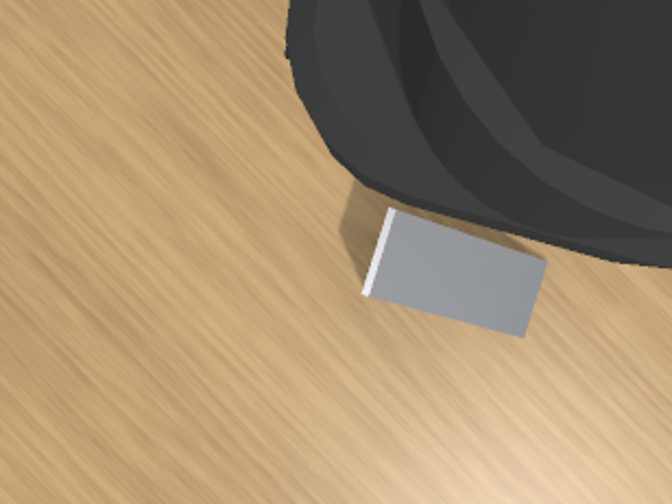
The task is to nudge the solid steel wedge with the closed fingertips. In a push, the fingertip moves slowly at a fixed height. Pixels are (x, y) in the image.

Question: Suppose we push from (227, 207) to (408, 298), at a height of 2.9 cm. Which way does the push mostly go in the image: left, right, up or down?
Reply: right

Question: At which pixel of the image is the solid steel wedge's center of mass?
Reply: (434, 268)

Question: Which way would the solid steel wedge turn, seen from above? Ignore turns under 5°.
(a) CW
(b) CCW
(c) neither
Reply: b
